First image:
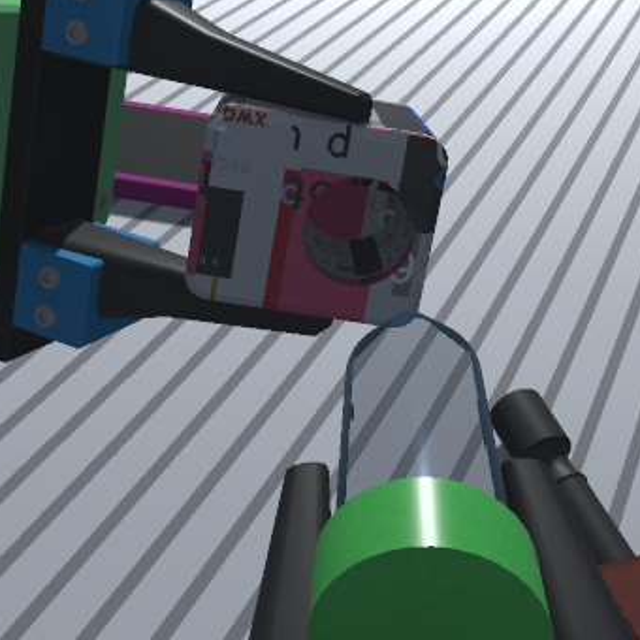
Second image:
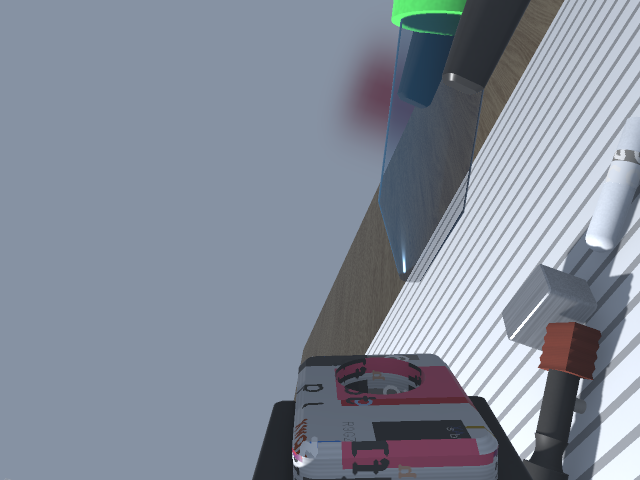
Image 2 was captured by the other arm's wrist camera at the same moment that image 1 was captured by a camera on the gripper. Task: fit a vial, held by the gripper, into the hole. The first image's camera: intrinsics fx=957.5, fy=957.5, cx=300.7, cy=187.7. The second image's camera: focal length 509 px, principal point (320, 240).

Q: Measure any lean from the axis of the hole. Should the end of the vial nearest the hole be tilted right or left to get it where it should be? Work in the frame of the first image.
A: left

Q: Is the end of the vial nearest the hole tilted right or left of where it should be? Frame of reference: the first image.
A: right

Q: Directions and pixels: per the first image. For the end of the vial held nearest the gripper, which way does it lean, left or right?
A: left

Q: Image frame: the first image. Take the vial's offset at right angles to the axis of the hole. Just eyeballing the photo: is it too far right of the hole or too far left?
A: It's too far right.

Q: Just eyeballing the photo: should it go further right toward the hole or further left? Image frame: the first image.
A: It should go further left.

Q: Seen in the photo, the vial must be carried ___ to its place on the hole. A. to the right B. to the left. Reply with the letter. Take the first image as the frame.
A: B

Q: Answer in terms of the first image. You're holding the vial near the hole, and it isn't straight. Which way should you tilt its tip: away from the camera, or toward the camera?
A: away

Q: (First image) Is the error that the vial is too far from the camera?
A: Yes

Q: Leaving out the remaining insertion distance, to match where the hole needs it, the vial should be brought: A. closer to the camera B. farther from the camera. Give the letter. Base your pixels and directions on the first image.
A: A

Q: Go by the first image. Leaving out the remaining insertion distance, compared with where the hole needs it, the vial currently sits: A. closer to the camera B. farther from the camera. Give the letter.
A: B
